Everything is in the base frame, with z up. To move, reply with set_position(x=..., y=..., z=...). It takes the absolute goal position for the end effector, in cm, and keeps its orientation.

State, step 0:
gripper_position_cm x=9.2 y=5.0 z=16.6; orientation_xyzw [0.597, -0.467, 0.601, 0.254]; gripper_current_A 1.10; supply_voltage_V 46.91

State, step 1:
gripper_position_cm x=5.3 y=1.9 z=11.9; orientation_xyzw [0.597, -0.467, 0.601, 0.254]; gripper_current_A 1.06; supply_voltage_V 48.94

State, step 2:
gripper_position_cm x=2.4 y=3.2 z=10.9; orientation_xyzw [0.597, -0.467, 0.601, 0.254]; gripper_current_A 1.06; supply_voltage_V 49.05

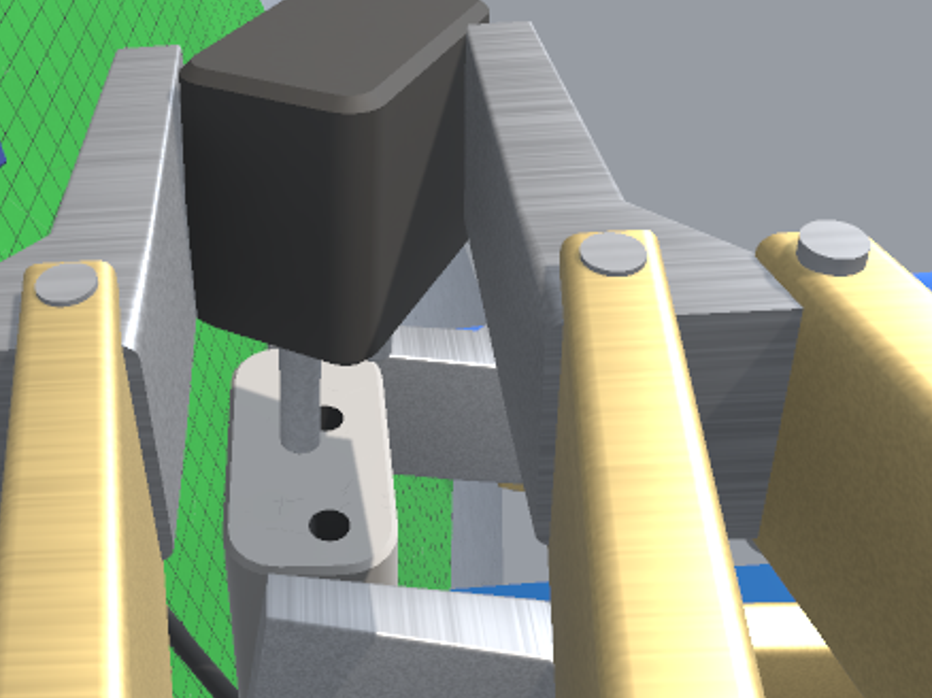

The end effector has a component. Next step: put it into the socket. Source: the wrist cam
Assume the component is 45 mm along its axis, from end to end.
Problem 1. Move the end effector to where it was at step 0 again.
set_position(x=9.2, y=5.0, z=16.6)
